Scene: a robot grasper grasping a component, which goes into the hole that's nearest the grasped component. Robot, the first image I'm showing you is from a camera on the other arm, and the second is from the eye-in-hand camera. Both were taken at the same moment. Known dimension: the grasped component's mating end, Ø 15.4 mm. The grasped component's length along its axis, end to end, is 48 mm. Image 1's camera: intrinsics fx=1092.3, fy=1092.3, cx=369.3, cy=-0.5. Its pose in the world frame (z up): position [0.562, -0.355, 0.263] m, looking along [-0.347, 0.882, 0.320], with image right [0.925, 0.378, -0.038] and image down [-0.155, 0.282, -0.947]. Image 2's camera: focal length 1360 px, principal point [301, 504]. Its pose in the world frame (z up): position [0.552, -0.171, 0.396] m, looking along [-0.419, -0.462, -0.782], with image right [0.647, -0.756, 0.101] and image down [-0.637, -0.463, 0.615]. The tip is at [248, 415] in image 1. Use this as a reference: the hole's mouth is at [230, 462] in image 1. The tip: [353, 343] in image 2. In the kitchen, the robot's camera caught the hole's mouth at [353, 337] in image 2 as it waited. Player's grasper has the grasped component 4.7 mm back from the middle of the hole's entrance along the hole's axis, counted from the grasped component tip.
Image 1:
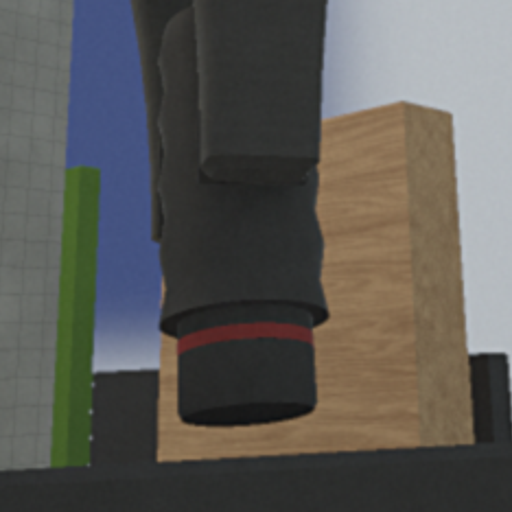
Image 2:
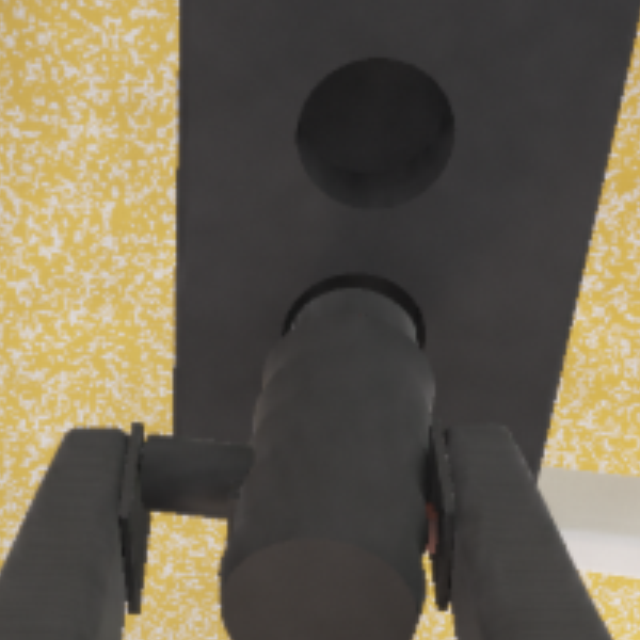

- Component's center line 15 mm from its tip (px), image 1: [243, 279]
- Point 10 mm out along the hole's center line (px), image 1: [230, 364]
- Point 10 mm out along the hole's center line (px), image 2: [357, 381]
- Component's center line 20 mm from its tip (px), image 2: [341, 439]
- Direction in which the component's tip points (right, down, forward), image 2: [0.10, -0.61, 0.79]
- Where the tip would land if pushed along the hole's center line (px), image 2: [352, 323]
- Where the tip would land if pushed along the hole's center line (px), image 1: [248, 461]
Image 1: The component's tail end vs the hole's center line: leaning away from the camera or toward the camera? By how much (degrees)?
6 degrees away
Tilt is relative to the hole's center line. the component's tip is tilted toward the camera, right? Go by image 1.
yes
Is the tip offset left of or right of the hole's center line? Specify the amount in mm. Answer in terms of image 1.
2.0 mm right
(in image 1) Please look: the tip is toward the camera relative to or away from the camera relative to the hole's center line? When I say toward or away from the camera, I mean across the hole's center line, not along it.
Away
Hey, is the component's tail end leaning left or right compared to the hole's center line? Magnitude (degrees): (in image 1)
1 degree left
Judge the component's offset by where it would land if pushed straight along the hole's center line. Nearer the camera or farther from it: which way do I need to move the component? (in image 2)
Farther from it.
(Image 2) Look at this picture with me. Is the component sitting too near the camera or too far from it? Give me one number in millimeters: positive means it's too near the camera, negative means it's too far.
+2.1 mm
